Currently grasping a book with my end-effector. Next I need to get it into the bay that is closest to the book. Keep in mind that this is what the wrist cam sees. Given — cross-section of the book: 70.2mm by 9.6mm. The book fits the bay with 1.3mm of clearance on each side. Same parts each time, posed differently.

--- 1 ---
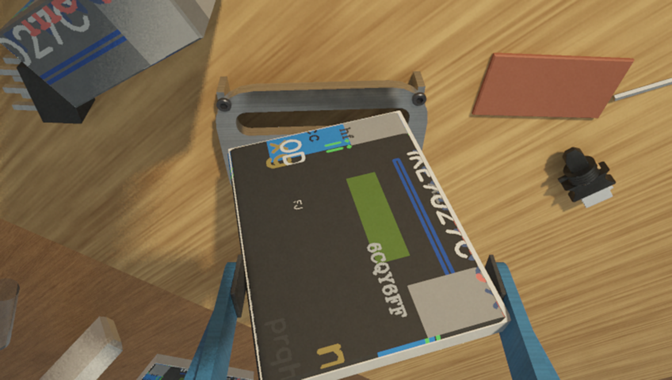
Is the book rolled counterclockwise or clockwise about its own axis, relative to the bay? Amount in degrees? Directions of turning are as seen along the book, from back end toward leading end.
Counterclockwise, 4°
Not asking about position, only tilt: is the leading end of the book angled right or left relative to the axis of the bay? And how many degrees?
Left, 11°
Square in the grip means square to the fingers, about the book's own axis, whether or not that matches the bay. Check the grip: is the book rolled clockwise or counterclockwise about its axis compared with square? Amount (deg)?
Counterclockwise, 4°
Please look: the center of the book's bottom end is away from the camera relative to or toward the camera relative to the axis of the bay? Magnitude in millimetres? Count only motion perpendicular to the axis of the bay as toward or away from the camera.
Toward, 1.8 mm

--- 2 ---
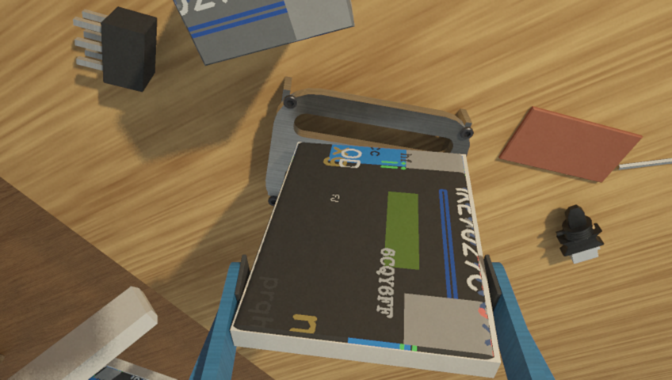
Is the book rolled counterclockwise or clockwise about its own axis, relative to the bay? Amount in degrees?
Counterclockwise, 12°
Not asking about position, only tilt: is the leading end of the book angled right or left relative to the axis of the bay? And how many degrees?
Right, 8°
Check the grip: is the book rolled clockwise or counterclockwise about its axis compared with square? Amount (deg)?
0°
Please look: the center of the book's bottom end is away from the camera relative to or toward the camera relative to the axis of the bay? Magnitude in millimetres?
Toward, 0.4 mm

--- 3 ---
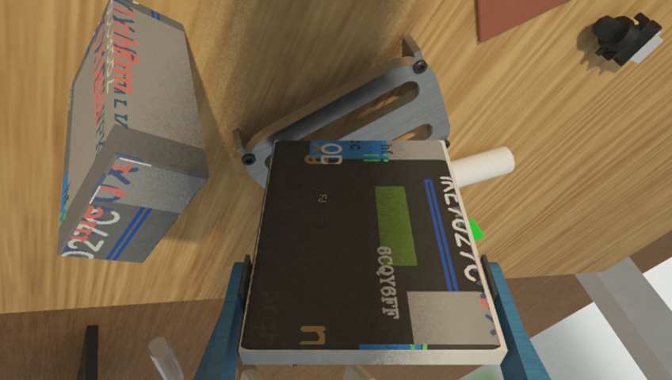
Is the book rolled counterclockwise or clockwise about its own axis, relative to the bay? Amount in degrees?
Clockwise, 24°
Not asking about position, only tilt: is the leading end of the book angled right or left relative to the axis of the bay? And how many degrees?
Right, 13°
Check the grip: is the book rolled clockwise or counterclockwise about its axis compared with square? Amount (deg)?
0°
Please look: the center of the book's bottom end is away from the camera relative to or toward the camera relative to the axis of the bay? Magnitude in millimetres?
Away, 3.2 mm

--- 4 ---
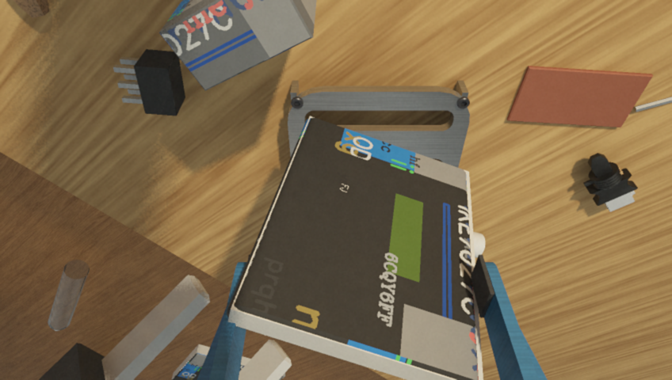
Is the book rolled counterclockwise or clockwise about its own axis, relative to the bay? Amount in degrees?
Clockwise, 16°
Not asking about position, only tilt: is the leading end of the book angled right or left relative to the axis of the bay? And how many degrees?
Right, 10°
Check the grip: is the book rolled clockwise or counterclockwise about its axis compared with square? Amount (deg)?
Clockwise, 16°
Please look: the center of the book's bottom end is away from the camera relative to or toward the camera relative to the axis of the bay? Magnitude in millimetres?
Toward, 9.4 mm
